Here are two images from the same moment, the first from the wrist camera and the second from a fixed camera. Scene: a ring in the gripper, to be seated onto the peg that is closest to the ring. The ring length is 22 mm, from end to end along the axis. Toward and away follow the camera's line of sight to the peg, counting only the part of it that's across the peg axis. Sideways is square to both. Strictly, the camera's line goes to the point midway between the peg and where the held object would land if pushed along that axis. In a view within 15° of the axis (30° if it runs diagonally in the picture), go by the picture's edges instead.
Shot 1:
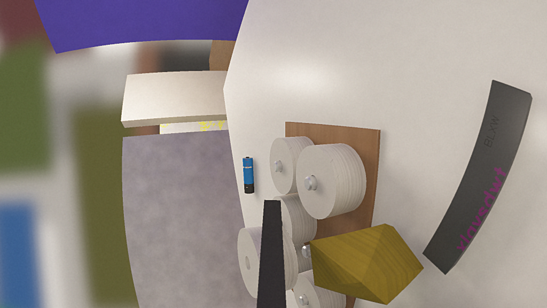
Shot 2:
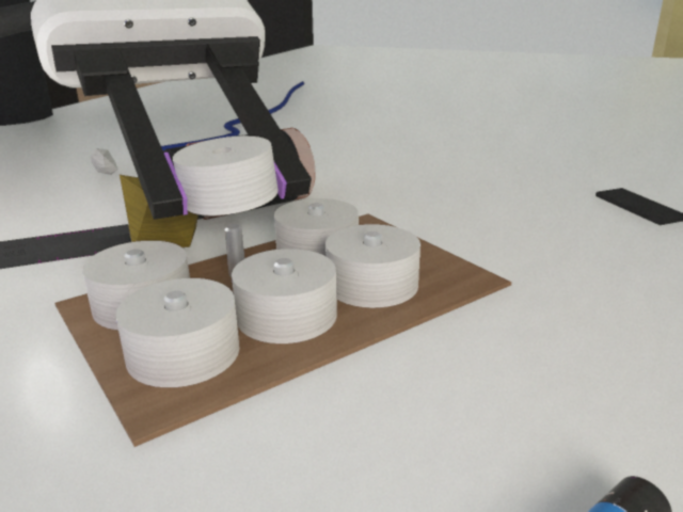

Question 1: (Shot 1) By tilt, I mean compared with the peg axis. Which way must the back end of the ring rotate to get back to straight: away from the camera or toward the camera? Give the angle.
Away from the camera, 4°

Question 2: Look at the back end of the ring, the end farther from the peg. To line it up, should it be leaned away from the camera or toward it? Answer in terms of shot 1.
Away

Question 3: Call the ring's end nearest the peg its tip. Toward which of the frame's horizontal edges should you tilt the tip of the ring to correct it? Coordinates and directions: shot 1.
Toward the top edge

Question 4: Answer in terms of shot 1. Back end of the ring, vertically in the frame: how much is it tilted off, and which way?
3°, up

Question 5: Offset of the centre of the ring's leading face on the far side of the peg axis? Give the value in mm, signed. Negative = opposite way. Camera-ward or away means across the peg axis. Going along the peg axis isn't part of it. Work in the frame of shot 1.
1.1
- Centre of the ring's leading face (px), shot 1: (281, 257)
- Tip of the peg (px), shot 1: (304, 252)
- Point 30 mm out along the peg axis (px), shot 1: (259, 264)
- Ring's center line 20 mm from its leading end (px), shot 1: (250, 262)
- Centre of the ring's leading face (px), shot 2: (231, 196)
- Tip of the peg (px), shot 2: (232, 226)
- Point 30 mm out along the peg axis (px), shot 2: (226, 164)
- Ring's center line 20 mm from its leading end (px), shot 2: (223, 154)
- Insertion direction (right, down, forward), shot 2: [0.01, 0.90, 0.43]
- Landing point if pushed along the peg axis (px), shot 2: (234, 227)
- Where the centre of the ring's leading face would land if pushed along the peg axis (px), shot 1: (302, 251)
